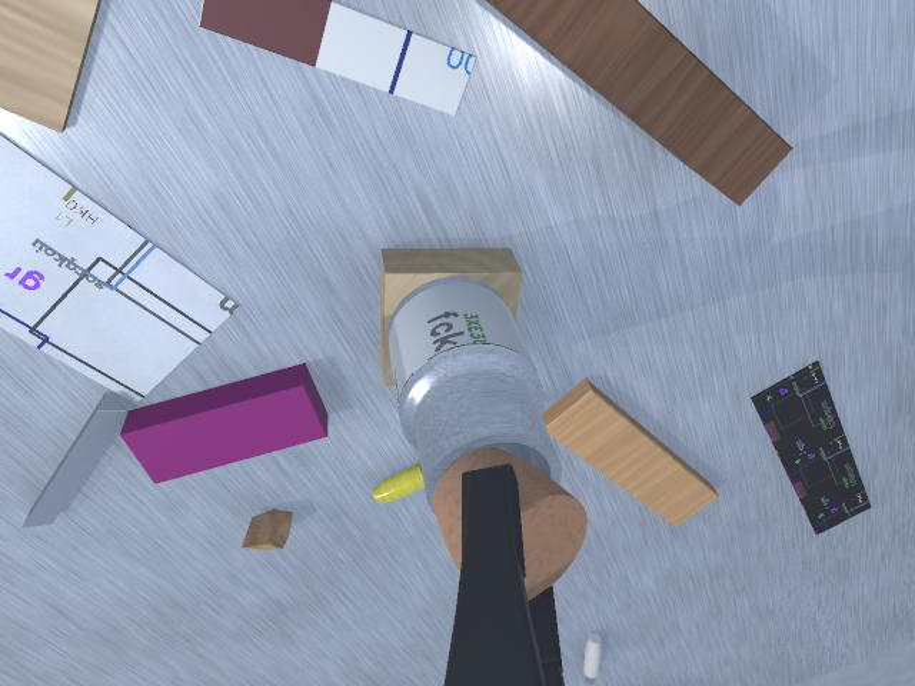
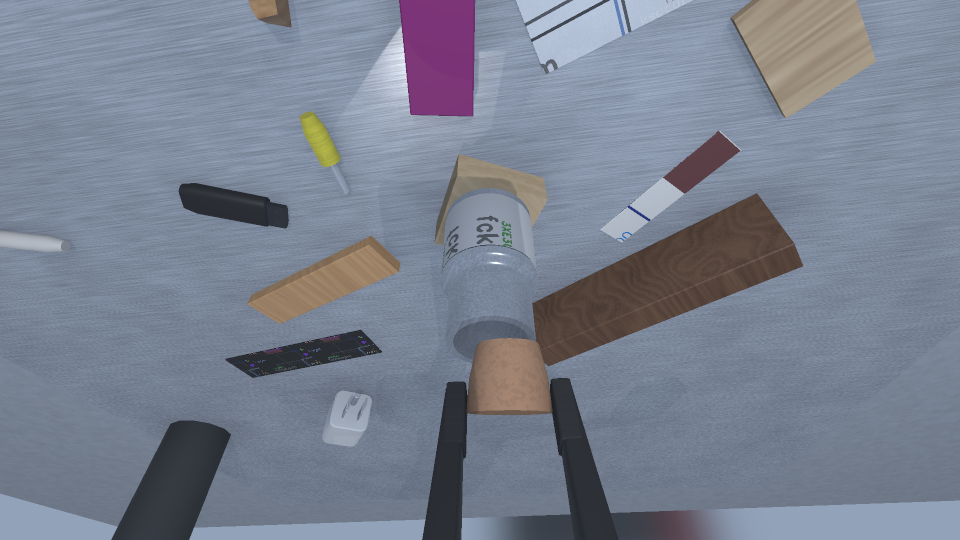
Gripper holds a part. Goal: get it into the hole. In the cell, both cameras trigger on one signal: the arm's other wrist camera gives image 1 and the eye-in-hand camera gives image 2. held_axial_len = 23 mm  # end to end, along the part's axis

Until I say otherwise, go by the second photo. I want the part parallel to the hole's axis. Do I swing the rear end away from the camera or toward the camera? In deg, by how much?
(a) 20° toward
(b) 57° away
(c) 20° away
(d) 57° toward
a
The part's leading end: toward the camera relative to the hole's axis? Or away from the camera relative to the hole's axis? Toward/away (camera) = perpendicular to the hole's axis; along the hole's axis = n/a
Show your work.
The second photo: leading end at (507, 345), hole at (490, 342)
The first photo: leading end at (474, 487), hole at (495, 485)
Let g be the gap along the axis, d the offset away from the second photo's camera, and s the offset to the right in the second photo
s ≈ 6.1 mm
In the second photo it looks 1.0 mm out along the axis: 0.84 g + 0.54 d - 0.01 s = 1.0
In the first photo it looks -4.6 mm across the axis (right is positive): 1.0 d - 0.06 s = -4.6
Solving: g = 4.0 mm, d = -4.2 mm
Final answer: toward
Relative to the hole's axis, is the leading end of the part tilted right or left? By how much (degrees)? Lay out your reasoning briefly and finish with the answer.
Leading end at (507, 345)
20 mm back along its center line: (509, 403)
If it were straight, that would be at (510, 398)
The difference has a component of 1.2 px left
At about 3.02 px/mm, that's 1.2 / 3.02 = 0.4 mm
Its rear end leans asin(0.4 / 20) = 1° that way, so its leading end points right
Final answer: right, 1°
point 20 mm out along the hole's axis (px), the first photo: (514, 553)
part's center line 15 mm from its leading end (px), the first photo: (510, 528)
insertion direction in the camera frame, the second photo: [0.00, -0.74, 0.68]
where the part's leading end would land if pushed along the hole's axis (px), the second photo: (507, 335)
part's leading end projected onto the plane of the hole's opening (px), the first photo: (471, 474)
